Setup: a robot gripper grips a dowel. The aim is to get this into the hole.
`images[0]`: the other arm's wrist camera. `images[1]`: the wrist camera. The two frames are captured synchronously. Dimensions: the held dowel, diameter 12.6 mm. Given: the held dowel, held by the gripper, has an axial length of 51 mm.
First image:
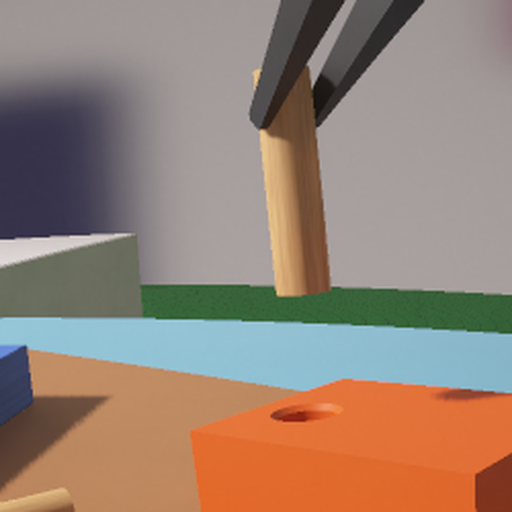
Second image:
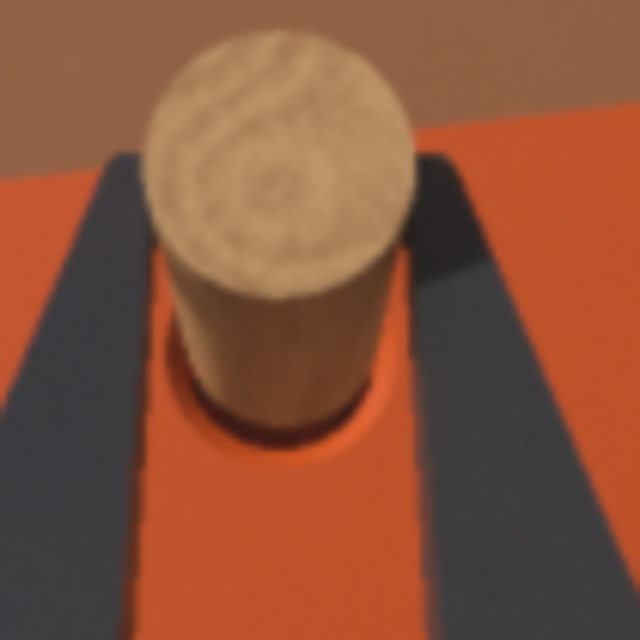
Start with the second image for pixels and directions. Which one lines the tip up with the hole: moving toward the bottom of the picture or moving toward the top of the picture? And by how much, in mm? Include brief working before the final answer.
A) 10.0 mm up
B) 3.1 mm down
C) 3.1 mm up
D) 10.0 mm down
Tip at (283, 329), hole at (280, 352)
Gap along the axis ≈ 28.7 mm
Pushed straight in, it lands at (282, 392)
Its miss has a component of 40.6 px toward the bottom of the picture
Scale that way ≈ 13.21 px/mm
Offset = 40.6 / 13.21 = 3.1 mm
Answer: C

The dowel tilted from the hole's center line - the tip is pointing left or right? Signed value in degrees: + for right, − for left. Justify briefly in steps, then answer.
Tip at (283, 329)
50 mm back along its center line: (279, 169)
If it were straight, that would be at (284, 153)
The difference has a component of 4.9 px left
At about 21.42 px/mm, that's 4.9 / 21.42 = 0.2 mm
Its tail end leans asin(0.2 / 50) = 0° that way
Answer: 0

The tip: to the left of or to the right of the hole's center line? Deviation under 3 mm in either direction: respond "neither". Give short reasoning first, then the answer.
Tip at (283, 329), hole at (280, 352)
Gap along the axis ≈ 28.7 mm
Pushed straight in, it lands at (282, 392)
Its miss has a component of 2.1 px right
Scale that way ≈ 13.32 px/mm
Offset = 2.1 / 13.32 = 0.2 mm
Answer: neither

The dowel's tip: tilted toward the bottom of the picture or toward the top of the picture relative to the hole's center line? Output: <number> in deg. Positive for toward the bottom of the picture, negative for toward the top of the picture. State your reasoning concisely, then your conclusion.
Tip at (283, 329)
50 mm back along its center line: (279, 169)
If it were straight, that would be at (284, 153)
The difference has a component of 15.5 px toward the bottom of the picture
At about 20.87 px/mm, that's 15.5 / 20.87 = 0.7 mm
Its tail end leans asin(0.7 / 50) = 1° that way, so its tip points toward the top of the picture
Answer: -1
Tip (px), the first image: (303, 292)
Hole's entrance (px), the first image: (306, 412)
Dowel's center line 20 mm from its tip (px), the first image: (295, 205)
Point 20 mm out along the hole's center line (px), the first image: (298, 329)
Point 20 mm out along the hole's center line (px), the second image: (280, 306)
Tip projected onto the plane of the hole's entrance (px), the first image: (315, 413)

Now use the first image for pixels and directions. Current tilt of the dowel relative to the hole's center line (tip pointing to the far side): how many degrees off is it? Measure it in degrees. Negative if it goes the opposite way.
1

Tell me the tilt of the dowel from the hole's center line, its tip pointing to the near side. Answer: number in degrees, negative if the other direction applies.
-1

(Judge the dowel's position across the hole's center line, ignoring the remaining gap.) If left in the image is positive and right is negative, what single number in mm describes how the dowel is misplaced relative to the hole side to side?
-2.1 mm

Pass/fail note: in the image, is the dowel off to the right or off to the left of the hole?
Off to the right
